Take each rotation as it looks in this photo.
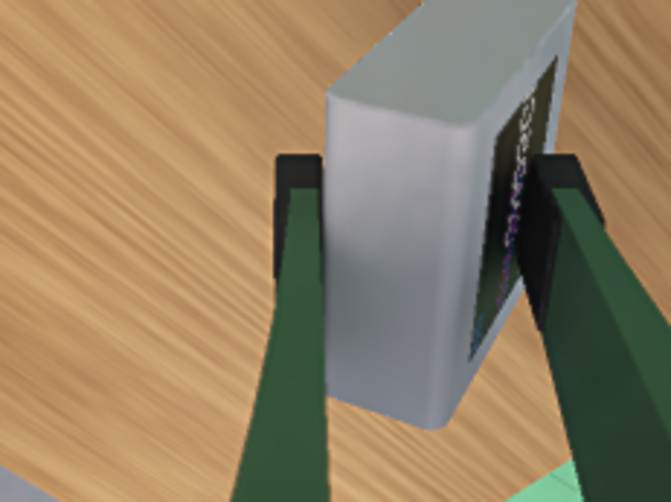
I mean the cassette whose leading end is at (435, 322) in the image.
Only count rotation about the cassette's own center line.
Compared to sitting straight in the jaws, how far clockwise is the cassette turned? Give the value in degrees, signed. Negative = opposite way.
27
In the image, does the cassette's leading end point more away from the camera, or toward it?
away
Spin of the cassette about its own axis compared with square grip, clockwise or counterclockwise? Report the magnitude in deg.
clockwise, 27°
